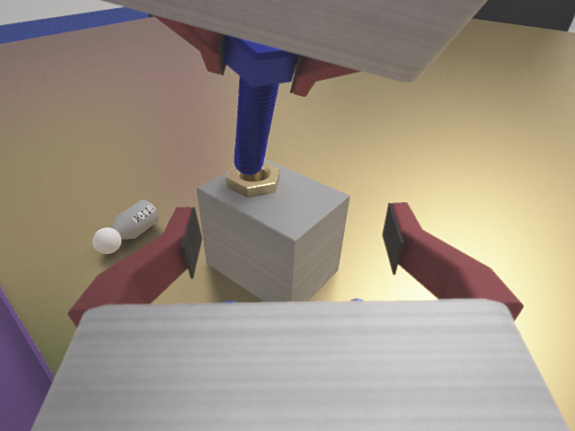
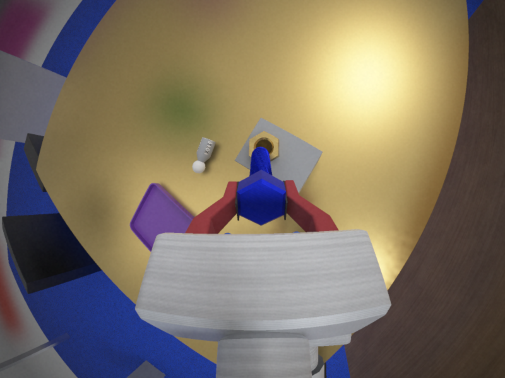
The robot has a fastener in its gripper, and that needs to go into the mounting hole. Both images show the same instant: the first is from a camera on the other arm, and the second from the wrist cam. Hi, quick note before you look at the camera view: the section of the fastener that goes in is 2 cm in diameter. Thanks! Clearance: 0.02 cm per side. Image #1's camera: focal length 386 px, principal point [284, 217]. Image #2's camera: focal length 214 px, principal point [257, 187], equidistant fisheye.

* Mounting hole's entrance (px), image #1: [253, 172]
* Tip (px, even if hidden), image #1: [248, 163]
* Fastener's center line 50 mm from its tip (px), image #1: [254, 115]
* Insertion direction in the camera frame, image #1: [-0.03, 0.79, 0.61]
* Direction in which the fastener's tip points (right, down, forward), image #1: [-0.15, 0.40, 0.90]
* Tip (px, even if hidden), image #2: [260, 155]
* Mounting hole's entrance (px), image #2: [263, 147]
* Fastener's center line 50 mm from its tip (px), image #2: [260, 171]
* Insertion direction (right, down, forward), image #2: [0.22, 0.02, 0.98]
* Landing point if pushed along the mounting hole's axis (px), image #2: [262, 157]
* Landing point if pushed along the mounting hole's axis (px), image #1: [249, 181]
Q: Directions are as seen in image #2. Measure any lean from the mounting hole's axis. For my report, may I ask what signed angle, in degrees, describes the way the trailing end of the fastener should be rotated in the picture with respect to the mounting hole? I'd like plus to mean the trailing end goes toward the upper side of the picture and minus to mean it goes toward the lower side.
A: +27°
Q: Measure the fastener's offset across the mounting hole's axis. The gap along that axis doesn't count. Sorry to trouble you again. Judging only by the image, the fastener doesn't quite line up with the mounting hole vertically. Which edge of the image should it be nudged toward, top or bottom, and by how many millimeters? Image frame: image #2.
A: Top, 12.0 mm
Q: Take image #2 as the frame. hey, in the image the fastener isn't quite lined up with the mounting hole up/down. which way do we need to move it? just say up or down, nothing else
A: up
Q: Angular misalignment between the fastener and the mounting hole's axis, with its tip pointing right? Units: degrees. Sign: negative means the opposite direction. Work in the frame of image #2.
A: -11
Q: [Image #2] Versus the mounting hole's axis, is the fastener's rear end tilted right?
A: Yes
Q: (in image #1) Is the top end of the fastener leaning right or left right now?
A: Right
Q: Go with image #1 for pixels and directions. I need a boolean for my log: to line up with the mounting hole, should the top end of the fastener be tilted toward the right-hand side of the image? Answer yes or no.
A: no
